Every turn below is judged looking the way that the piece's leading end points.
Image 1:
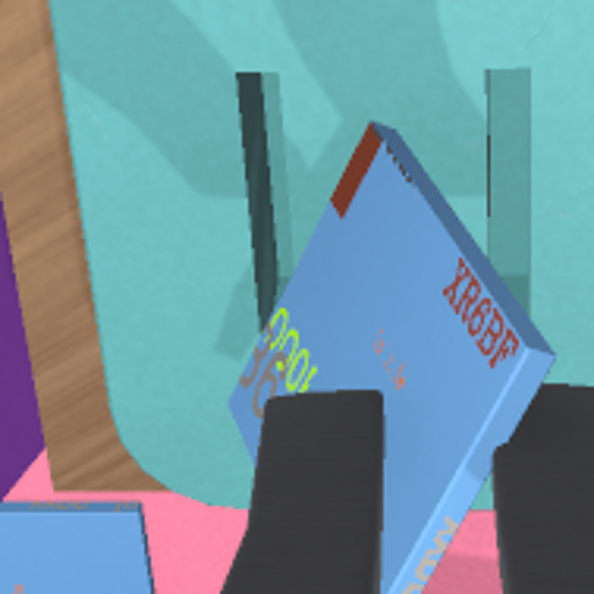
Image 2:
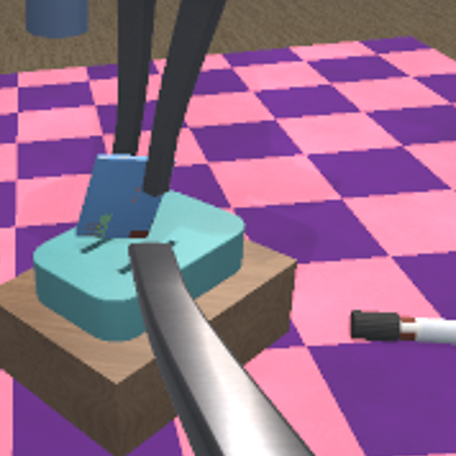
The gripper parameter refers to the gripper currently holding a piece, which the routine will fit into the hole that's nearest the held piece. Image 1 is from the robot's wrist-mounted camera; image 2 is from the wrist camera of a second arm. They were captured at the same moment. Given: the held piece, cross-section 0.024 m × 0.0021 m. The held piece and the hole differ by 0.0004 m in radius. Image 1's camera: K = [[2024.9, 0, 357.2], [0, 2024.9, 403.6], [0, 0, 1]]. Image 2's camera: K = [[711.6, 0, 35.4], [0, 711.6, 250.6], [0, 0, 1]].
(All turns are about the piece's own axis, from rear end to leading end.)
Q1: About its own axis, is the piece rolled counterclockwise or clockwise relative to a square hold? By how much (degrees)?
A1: Clockwise, 30°
